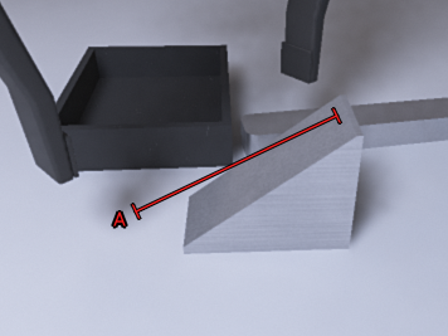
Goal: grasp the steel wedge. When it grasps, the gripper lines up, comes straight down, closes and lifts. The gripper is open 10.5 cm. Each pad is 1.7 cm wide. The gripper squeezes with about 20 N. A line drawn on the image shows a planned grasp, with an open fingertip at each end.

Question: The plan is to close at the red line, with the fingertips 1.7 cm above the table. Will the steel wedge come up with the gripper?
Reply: No
